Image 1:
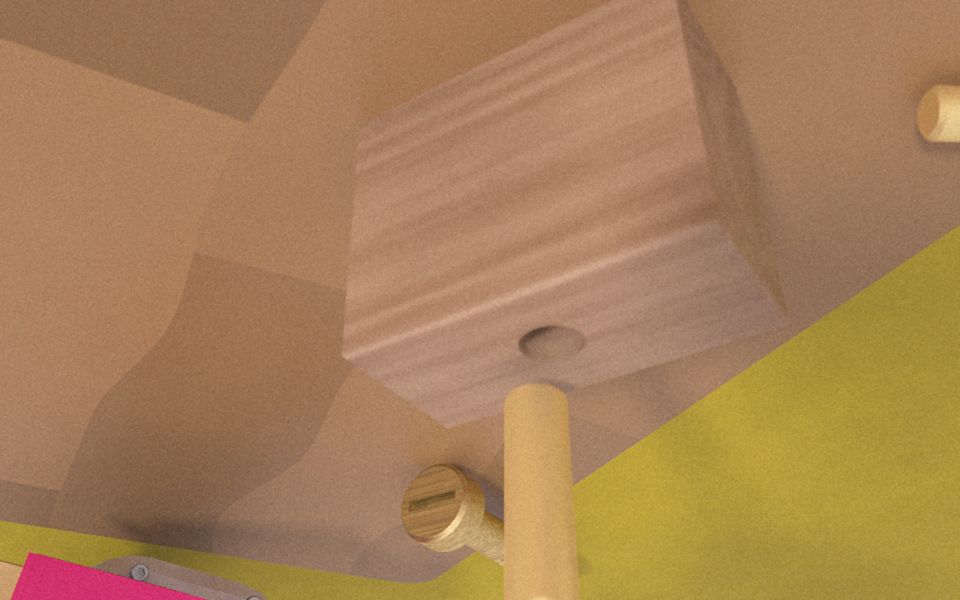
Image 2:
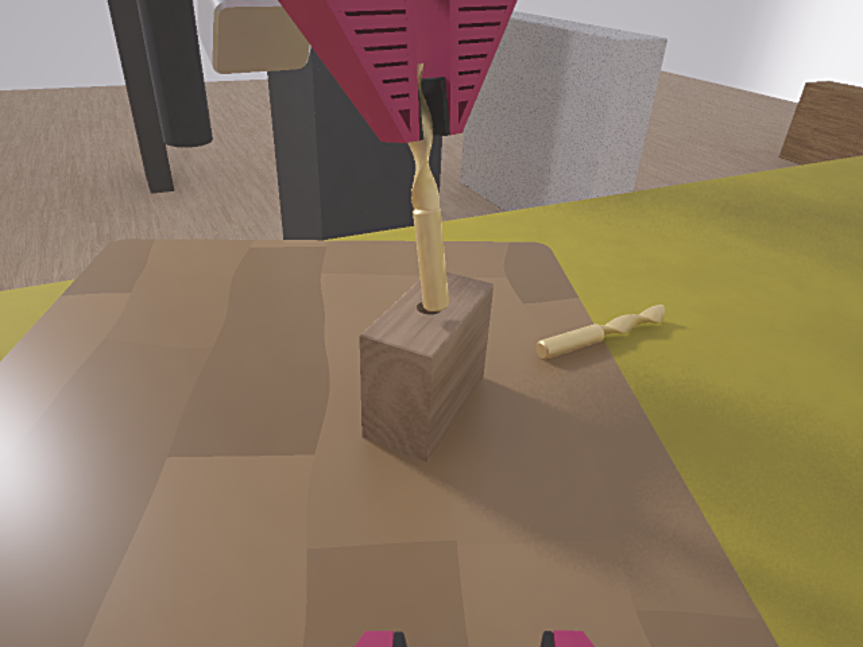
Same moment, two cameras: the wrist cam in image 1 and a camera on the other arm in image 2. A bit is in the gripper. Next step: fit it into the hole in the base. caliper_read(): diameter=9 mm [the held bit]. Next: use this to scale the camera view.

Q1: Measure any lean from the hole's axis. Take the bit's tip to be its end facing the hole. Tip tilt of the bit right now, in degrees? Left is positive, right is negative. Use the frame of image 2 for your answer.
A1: -8.2°
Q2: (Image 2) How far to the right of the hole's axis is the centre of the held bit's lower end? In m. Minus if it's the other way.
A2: 0.0025
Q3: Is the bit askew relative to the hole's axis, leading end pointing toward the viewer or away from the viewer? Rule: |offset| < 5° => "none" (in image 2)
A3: Toward
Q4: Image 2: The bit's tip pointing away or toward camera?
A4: toward
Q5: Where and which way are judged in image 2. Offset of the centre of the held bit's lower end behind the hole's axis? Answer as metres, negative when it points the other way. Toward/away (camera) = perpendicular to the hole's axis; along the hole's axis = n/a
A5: -0.0074
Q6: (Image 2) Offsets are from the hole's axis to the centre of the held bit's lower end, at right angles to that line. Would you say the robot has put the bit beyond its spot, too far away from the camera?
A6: No
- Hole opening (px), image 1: (552, 344)
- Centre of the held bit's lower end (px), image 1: (535, 399)
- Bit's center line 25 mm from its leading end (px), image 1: (540, 551)
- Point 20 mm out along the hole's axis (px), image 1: (560, 476)
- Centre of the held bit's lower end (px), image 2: (436, 307)
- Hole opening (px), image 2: (429, 307)
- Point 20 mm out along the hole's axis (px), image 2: (431, 257)
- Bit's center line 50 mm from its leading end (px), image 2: (421, 159)
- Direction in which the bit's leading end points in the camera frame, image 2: [0.10, 0.92, 0.39]
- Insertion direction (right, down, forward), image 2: [-0.04, 0.85, 0.53]
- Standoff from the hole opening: 0.0046 m
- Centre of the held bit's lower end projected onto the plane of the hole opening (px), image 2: (435, 318)
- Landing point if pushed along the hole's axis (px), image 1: (534, 371)
